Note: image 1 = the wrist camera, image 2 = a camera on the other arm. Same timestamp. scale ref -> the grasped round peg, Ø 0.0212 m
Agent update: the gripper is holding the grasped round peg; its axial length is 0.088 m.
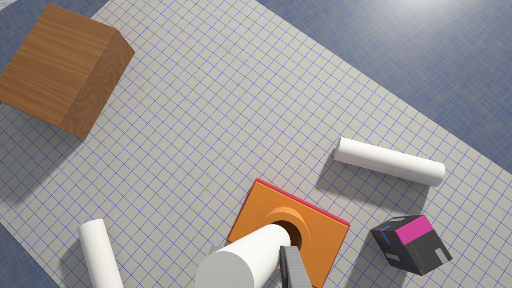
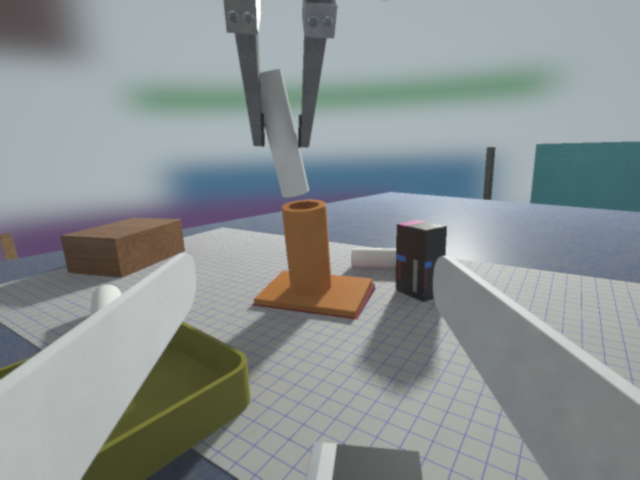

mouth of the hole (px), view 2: [303, 205]
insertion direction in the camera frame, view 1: [0.10, 0.15, 0.98]

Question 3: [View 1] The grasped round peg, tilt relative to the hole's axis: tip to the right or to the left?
right

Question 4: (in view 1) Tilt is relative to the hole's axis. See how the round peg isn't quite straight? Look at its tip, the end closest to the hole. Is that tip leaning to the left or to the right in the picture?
Right

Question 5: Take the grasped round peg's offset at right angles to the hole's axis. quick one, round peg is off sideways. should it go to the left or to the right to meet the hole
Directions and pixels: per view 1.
to the right

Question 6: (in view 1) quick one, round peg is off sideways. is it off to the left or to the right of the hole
to the left
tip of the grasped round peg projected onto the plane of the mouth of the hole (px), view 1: [273, 239]
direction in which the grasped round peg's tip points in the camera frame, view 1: [0.24, 0.14, 0.96]
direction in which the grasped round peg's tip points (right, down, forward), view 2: [0.21, 0.91, 0.36]
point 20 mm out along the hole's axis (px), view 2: [301, 180]
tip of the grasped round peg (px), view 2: [295, 192]
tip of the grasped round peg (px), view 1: [272, 242]
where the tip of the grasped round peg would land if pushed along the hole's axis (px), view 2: [297, 205]
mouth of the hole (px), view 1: [282, 240]
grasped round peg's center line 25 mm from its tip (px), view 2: [288, 161]
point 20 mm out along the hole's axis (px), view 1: [281, 245]

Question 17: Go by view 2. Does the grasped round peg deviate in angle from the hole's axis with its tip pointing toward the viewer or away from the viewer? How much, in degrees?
1° away

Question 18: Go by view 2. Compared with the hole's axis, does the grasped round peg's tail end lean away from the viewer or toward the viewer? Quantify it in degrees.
1° toward
